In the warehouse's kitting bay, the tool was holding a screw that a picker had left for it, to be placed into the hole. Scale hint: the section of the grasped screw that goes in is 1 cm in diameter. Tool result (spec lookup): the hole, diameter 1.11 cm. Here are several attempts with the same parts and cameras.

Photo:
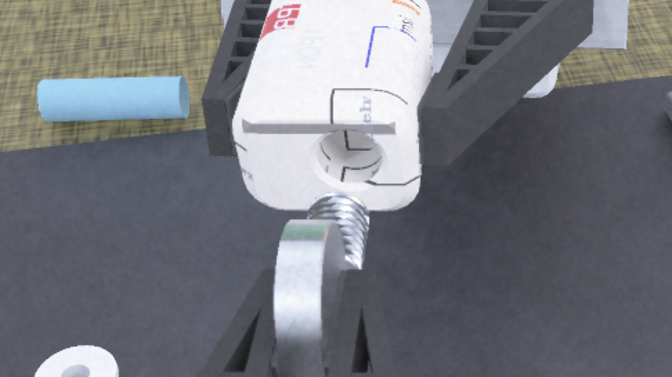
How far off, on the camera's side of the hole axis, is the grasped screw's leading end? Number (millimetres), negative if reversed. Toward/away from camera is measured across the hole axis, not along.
0.0
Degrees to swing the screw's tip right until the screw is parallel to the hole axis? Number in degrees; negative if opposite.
0
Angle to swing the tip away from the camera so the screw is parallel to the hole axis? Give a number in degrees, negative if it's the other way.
0
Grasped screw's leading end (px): (339, 214)
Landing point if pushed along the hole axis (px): (349, 161)
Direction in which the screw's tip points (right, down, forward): [0.00, -0.72, 0.69]

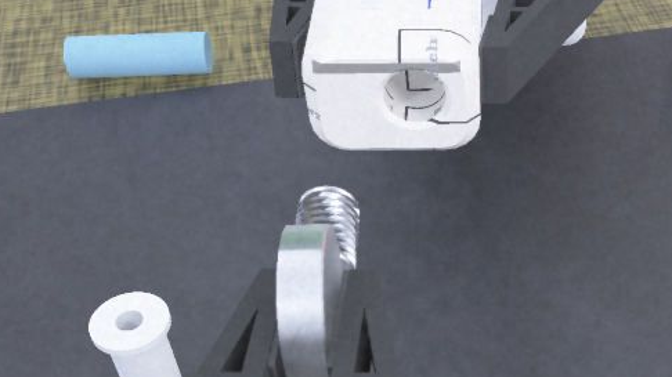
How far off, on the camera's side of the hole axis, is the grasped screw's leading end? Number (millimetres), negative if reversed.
-3.1
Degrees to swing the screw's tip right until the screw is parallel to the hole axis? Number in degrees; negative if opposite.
3
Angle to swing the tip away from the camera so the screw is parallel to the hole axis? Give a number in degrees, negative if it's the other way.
2
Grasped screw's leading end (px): (328, 206)
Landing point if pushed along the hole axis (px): (344, 104)
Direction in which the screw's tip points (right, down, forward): [-0.05, -0.77, 0.63]

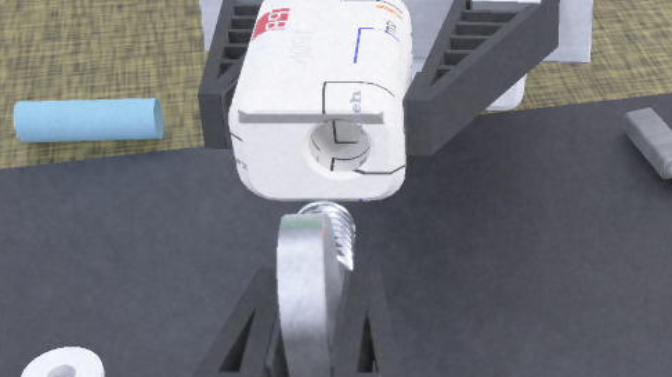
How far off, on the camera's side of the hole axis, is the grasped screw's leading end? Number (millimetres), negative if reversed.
2.4
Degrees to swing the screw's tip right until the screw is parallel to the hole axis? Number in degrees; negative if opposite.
2
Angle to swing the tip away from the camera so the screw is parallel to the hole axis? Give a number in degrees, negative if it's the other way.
-4
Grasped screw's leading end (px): (324, 225)
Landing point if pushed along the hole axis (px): (338, 138)
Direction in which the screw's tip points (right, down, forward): [-0.09, -0.64, 0.77]

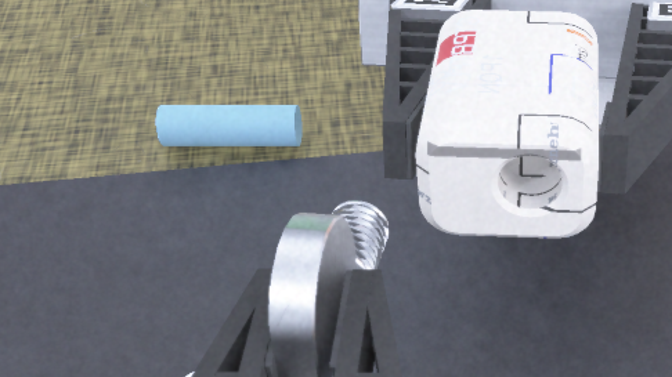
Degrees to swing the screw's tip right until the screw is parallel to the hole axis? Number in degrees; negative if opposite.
-5
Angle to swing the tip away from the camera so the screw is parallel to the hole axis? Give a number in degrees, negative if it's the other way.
-3
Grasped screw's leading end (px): (360, 224)
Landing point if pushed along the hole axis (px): (371, 179)
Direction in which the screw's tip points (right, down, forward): [0.12, -0.64, 0.76]

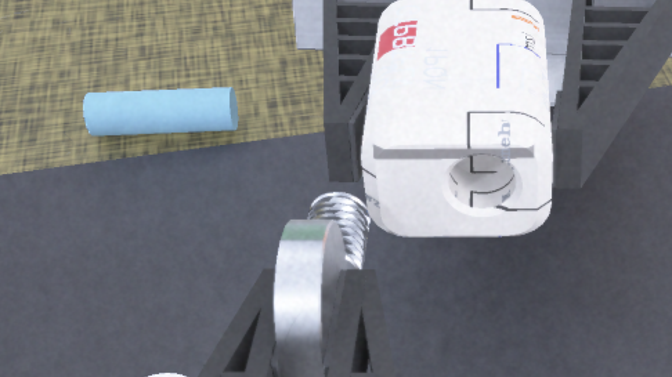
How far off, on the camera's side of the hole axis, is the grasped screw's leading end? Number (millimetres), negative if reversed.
-4.8
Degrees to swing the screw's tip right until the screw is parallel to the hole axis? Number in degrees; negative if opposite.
-1
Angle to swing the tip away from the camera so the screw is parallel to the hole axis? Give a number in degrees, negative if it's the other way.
0
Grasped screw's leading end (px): (340, 214)
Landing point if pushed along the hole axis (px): (342, 196)
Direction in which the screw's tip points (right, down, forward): [0.01, -0.72, 0.69]

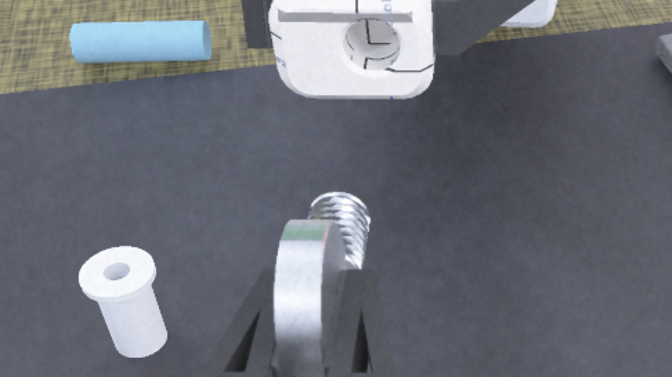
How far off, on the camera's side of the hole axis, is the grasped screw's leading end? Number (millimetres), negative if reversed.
0.0
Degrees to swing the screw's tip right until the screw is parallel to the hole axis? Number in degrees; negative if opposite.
0
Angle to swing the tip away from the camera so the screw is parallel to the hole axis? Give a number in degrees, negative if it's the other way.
0
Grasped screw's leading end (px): (340, 214)
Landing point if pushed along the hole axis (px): (371, 48)
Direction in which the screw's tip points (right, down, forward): [0.01, -0.72, 0.69]

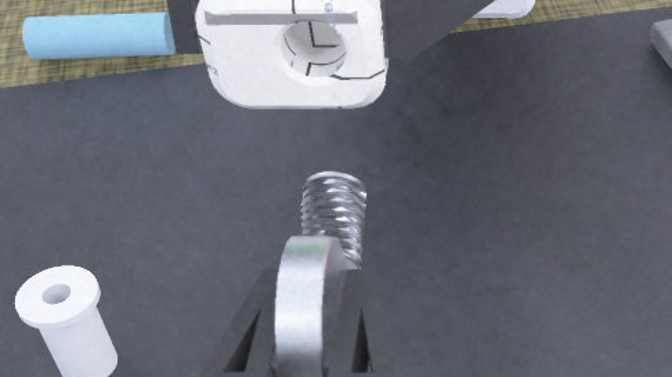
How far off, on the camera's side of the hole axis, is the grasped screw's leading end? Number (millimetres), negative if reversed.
-3.9
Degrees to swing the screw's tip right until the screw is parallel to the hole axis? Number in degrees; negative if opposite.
5
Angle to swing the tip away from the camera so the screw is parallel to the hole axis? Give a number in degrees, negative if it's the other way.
16
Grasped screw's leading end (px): (335, 187)
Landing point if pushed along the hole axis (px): (355, 83)
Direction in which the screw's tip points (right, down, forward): [0.01, -0.90, 0.44]

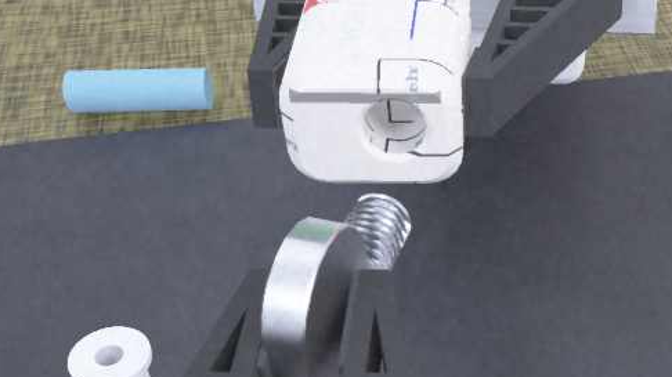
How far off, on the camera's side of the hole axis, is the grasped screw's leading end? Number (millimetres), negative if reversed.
-2.6
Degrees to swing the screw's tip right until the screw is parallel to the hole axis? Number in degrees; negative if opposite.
-14
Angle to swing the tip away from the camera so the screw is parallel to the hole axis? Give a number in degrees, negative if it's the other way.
4
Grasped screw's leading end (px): (383, 216)
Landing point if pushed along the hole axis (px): (394, 143)
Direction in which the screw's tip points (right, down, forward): [0.27, -0.70, 0.66]
